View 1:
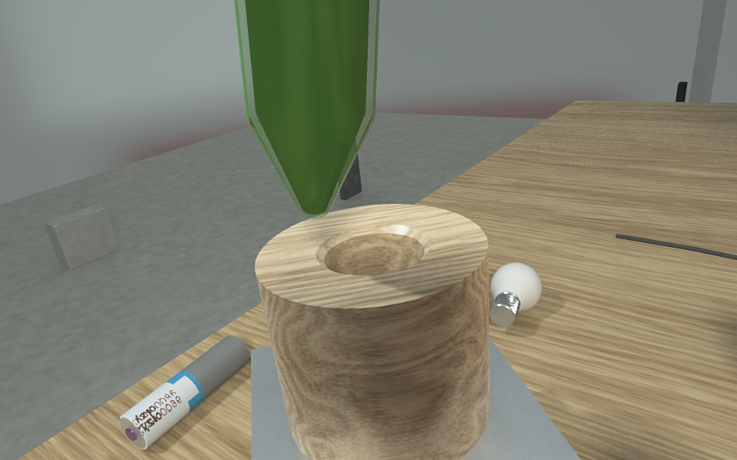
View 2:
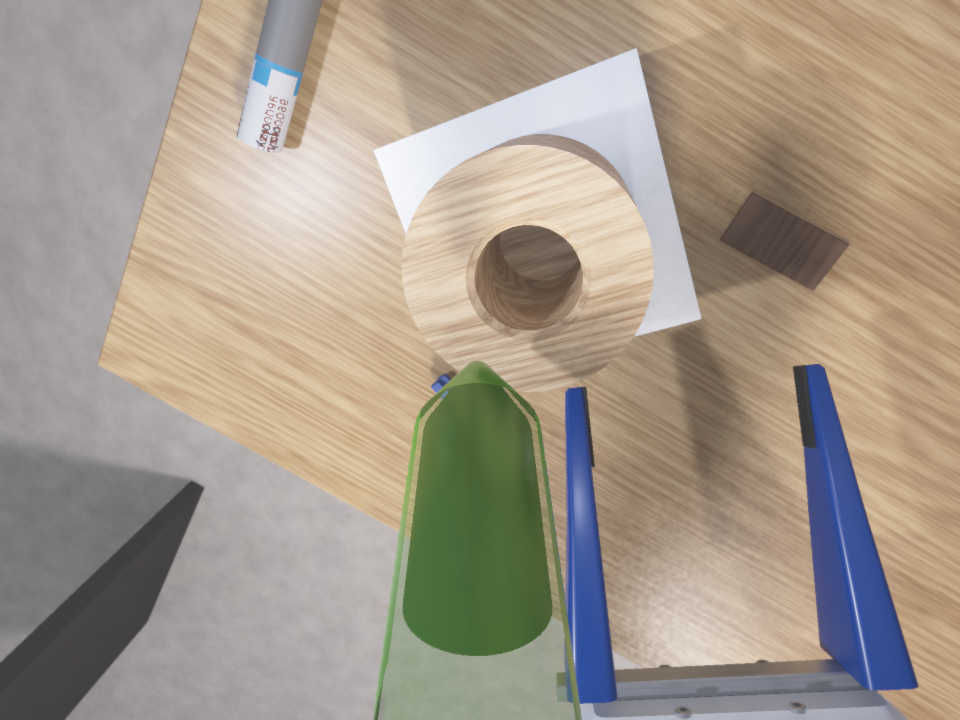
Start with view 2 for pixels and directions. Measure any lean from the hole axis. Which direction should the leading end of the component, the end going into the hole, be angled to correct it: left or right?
right
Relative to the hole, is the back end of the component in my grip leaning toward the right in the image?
Yes
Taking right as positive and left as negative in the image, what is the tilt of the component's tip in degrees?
-12°
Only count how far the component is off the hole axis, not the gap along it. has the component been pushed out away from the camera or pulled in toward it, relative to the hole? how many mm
pushed out away from the camera, 20.1 mm
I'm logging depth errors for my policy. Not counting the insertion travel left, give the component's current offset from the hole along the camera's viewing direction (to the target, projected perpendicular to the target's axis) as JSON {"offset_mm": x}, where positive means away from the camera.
{"offset_mm": 20.1}
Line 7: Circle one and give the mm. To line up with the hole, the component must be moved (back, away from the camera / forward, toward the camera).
Forward, toward the camera, 20.1 mm
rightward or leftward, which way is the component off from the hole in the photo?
leftward
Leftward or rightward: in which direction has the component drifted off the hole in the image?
Leftward
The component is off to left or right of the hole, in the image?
Left
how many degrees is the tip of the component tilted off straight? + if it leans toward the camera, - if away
+6°
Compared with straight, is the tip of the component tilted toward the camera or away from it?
The tip is tilted 6° toward the camera.
